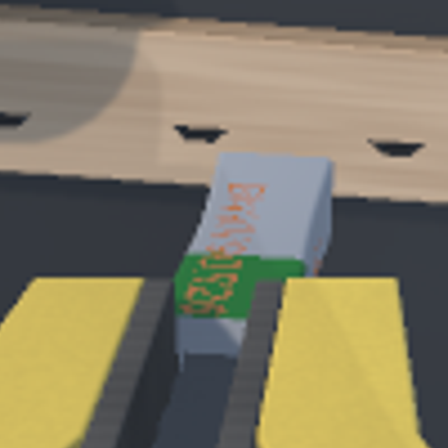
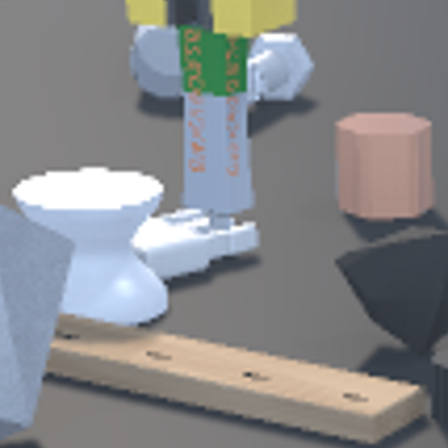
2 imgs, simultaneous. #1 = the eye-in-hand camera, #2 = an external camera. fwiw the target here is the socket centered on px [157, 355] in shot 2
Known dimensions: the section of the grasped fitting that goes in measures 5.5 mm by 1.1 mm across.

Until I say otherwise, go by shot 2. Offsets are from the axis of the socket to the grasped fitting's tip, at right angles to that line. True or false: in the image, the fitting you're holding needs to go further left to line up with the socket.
True

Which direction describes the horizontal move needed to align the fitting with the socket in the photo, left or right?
Left

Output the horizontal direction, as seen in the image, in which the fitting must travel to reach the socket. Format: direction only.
left

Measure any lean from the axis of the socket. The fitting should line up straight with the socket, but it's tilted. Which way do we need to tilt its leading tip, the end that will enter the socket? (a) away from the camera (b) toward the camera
a

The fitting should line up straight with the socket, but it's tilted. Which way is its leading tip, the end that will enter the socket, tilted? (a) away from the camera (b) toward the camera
b
